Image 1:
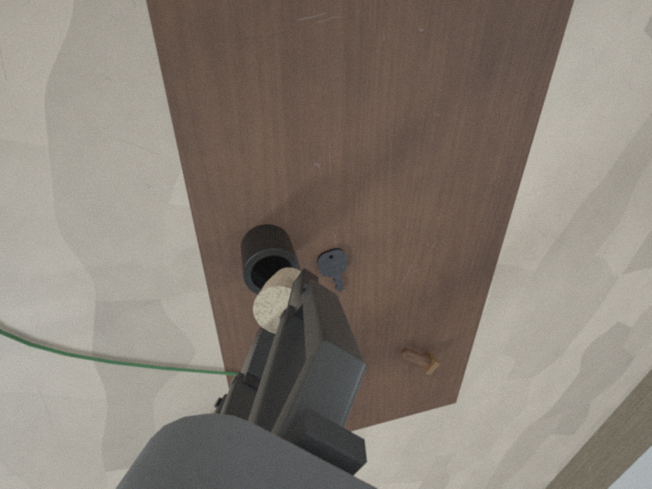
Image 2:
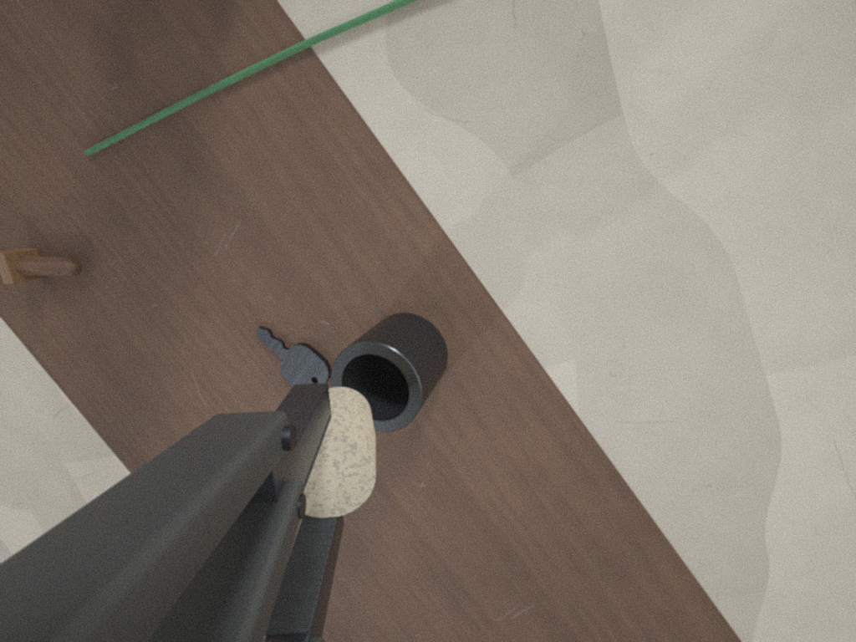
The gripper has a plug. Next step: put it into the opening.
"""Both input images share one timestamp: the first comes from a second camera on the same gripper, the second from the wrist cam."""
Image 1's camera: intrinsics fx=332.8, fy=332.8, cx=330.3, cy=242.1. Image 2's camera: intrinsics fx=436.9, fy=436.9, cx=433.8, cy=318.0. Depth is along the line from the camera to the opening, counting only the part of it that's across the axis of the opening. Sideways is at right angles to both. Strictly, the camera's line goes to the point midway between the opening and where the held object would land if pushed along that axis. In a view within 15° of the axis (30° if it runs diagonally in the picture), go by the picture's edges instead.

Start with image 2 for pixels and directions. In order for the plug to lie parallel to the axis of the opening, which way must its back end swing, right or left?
Left
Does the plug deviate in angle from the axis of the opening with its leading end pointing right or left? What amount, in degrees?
Left, 15°
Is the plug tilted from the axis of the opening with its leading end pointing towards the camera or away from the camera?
Away
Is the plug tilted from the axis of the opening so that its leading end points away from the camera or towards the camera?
Away
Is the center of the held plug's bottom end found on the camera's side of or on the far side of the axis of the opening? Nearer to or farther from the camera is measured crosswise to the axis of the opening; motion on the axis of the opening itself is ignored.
Far side
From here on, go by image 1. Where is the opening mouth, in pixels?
(272, 273)
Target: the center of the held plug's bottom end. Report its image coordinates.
(289, 283)
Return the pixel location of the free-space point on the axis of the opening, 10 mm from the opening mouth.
(274, 282)
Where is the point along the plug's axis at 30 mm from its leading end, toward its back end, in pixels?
(281, 306)
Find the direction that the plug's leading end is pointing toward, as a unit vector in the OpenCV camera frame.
[0.04, -0.29, 0.95]
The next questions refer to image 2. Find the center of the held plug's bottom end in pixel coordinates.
(340, 414)
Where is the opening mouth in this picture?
(374, 388)
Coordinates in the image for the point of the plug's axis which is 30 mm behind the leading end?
(327, 464)
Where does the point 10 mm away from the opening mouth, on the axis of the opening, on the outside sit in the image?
(363, 400)
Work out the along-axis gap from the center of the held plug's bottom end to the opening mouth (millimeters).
13.2 mm
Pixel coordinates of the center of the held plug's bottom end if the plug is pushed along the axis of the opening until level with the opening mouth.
(356, 397)
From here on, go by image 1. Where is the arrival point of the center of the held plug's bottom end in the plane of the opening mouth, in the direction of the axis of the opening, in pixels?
(286, 272)
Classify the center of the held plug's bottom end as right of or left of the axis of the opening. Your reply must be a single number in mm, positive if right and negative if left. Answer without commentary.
+9.3
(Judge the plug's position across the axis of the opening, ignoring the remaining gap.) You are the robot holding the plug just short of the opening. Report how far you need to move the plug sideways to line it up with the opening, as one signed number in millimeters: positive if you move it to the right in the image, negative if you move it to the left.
-9.3 mm
